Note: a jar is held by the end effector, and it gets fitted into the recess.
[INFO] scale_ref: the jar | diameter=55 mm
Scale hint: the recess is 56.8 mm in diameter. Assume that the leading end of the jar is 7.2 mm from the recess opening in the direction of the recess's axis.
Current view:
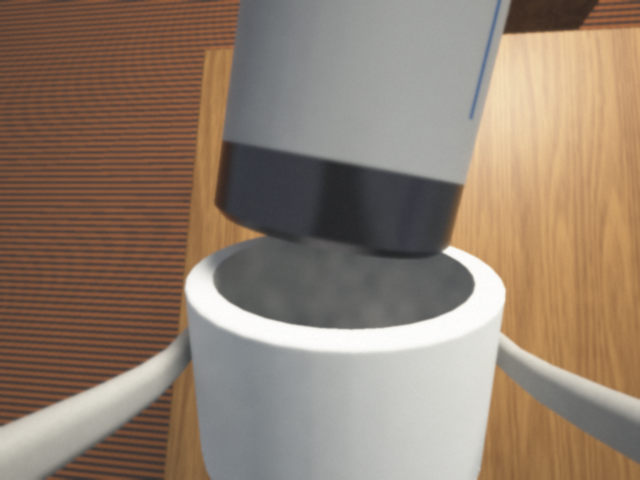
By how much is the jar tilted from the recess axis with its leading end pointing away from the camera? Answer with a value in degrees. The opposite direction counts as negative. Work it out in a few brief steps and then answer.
If it were straight, the jar would be seen about 75° from end-on
It's seen about 81° from end-on
Its tail end leans 81 - 75 = 6° away from the camera, so its leading end points towards the camera
Answer: -6

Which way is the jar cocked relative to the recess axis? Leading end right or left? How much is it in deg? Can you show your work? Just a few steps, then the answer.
Leading end at (330, 227)
30 mm back along its center line: (354, 98)
If it were straight, that would be at (331, 95)
The difference has a component of 23.6 px right
At about 4.51 px/mm, that's 23.6 / 4.51 = 5.2 mm
Its tail end leans asin(5.2 / 30) = 10° that way, so its leading end points left
Answer: Left, 10°

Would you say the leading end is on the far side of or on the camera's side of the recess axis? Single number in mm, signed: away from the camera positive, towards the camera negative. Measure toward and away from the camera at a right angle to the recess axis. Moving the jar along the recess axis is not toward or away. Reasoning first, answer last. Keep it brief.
Leading end at (330, 227), recess at (341, 267)
Gap along the axis ≈ 7.2 mm
Pushed straight in, it lands at (330, 256)
Its miss has a component of 11.1 px away from the camera
Scale that way ≈ 1.43 px/mm
Offset = 11.1 / 1.43 = 7.8 mm
Answer: 7.8
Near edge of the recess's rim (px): (343, 330)
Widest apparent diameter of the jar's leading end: 219 px
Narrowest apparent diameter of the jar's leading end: 35 px
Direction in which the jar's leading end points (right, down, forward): [-0.18, 0.97, 0.19]
